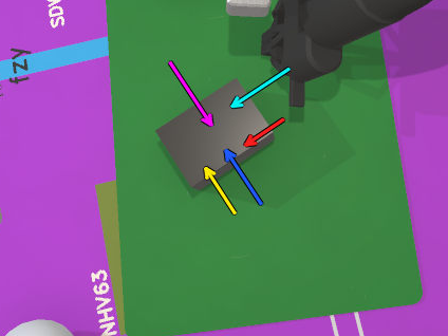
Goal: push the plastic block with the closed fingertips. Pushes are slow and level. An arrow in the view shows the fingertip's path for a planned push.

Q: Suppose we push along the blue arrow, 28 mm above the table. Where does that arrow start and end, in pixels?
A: From (260, 203) to (226, 151)

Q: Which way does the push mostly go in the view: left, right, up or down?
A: up

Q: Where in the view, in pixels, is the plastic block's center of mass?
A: (217, 135)

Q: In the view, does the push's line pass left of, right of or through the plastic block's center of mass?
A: Through it

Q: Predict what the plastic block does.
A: It slides along with almost no turn.
